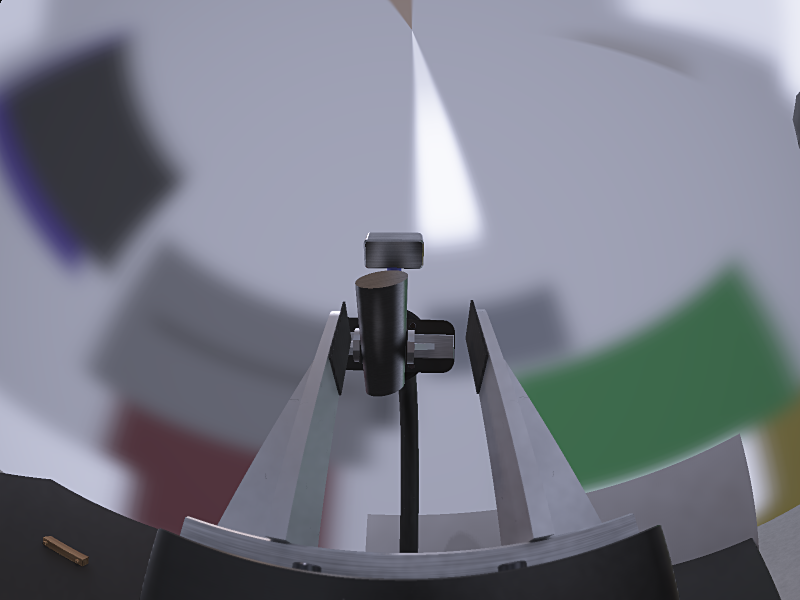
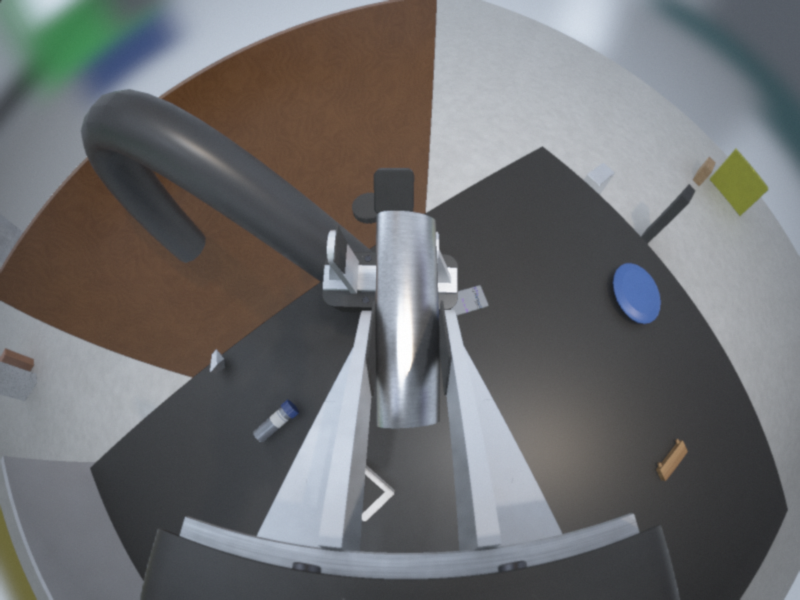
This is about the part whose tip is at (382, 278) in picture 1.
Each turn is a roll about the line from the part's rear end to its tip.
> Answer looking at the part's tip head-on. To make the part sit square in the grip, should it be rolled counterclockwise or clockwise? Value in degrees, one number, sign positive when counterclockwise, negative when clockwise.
-22
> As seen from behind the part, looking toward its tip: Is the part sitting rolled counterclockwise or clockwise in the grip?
Clockwise
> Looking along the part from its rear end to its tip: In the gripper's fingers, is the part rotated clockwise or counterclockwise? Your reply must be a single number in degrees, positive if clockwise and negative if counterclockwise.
22
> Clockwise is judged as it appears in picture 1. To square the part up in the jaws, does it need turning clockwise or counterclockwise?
Clockwise
